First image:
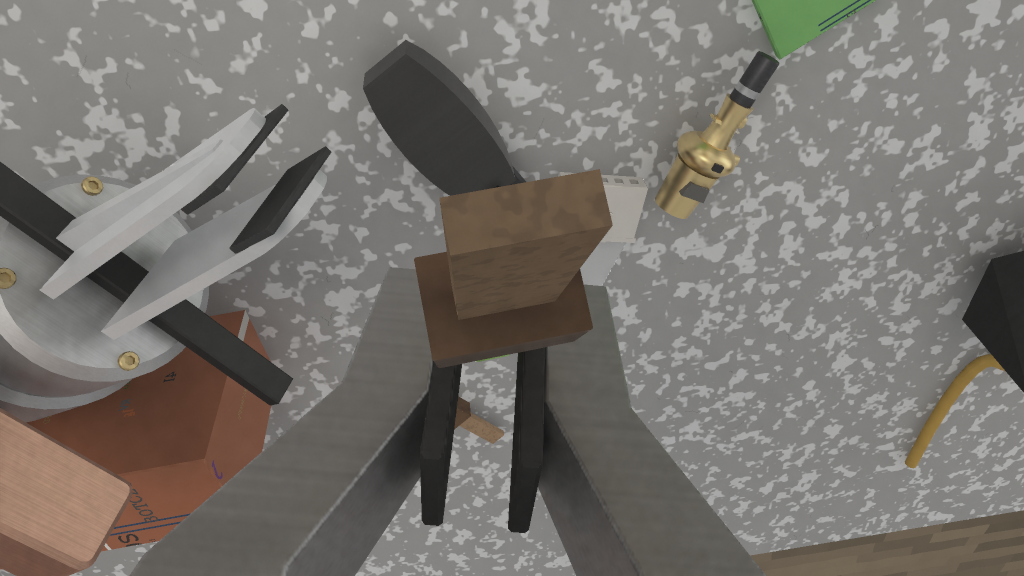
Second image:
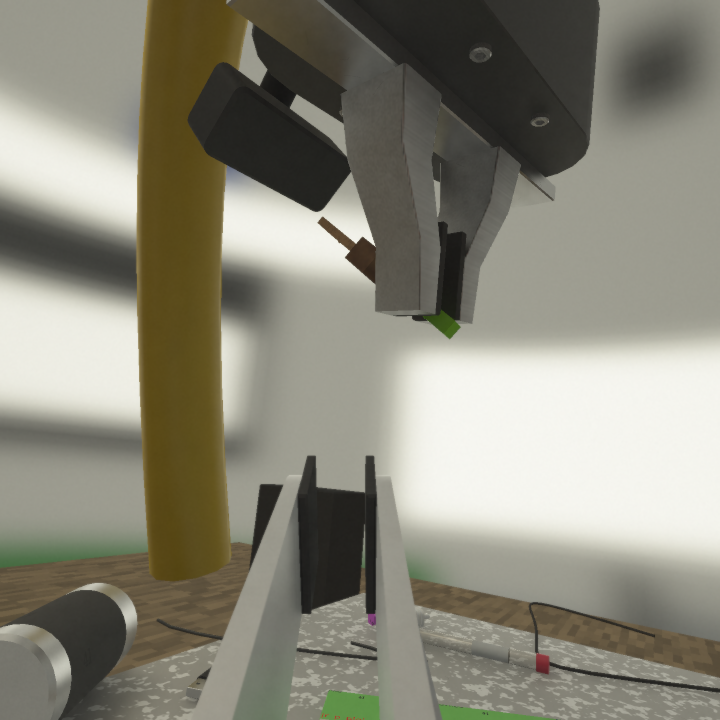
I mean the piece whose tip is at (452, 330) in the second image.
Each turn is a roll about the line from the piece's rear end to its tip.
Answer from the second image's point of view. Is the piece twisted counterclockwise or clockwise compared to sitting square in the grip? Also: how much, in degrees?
16 degrees clockwise
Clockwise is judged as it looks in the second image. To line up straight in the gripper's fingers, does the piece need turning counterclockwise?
yes
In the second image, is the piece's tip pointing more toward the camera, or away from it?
toward
